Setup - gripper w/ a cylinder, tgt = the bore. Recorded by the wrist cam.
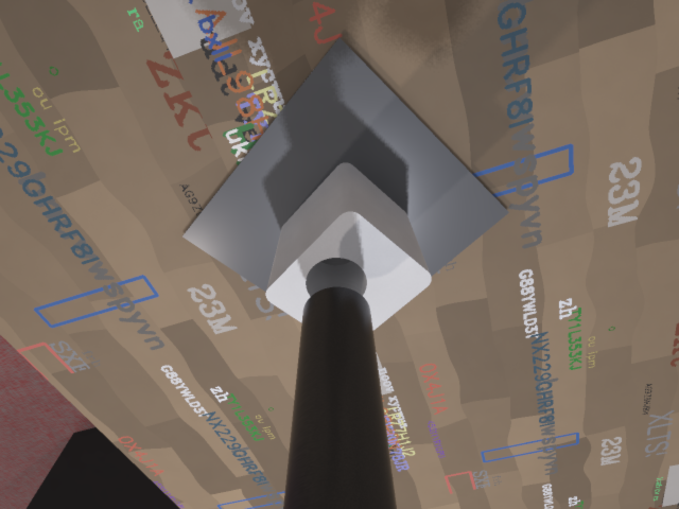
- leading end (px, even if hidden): [336, 311]
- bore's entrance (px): [336, 283]
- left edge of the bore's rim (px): [305, 284]
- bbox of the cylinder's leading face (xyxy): [307, 288, 365, 333]
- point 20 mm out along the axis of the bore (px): [336, 310]
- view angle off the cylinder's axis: 39°
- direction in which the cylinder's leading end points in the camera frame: [-0.02, -0.51, 0.86]

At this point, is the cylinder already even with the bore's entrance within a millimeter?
no
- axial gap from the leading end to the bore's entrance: 20.8 mm
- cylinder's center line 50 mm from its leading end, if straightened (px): [338, 410]
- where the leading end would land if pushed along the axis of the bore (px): [336, 283]

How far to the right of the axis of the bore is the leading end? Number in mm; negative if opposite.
-0.1
